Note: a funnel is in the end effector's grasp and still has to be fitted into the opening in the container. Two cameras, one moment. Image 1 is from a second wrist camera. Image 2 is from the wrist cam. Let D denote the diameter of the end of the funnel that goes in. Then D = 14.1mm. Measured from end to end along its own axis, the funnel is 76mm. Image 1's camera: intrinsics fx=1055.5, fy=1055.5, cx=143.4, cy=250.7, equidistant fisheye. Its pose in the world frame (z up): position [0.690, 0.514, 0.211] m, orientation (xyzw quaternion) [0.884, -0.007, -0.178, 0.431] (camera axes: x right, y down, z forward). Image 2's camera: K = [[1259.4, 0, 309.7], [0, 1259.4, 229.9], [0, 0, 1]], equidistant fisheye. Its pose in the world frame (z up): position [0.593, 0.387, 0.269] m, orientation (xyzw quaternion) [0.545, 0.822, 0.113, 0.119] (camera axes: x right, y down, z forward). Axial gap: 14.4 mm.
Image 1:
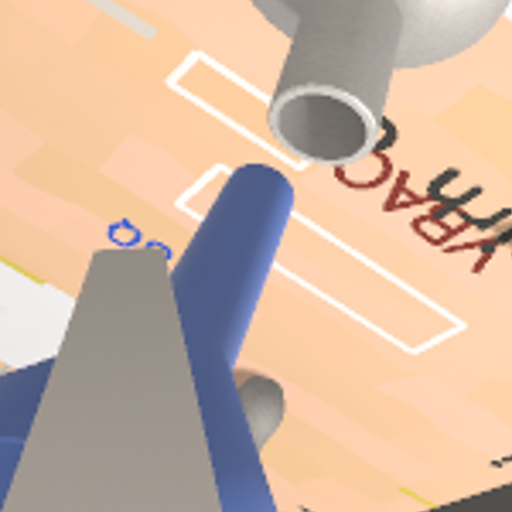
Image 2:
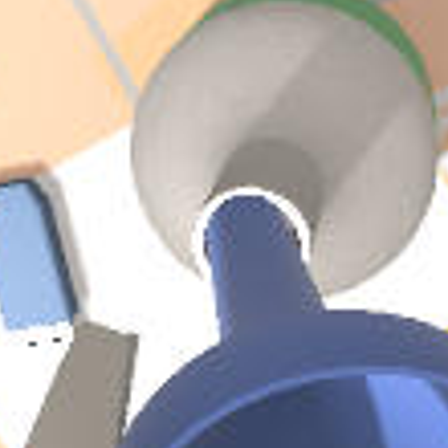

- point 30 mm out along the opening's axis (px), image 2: (224, 320)
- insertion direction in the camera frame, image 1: [0.31, -0.77, 0.56]

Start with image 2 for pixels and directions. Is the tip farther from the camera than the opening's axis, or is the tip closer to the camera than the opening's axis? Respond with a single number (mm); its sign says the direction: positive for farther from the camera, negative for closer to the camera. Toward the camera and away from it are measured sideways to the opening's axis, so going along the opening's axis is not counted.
-7.2

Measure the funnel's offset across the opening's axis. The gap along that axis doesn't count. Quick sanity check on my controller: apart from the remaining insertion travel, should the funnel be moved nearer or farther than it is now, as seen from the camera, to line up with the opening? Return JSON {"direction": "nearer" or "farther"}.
{"direction": "farther"}
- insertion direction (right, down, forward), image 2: [0.07, -0.32, 0.95]
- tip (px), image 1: (260, 193)
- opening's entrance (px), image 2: (251, 245)
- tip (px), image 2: (245, 230)
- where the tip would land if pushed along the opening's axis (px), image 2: (257, 200)
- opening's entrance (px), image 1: (321, 128)
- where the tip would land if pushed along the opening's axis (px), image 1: (280, 130)
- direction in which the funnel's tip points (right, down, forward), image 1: [0.35, -0.59, 0.73]

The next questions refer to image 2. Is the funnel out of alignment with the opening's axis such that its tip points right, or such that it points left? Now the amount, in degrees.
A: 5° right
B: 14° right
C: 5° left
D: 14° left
D
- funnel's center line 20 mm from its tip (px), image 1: (224, 268)
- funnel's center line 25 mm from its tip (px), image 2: (269, 311)
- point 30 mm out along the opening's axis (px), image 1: (280, 268)
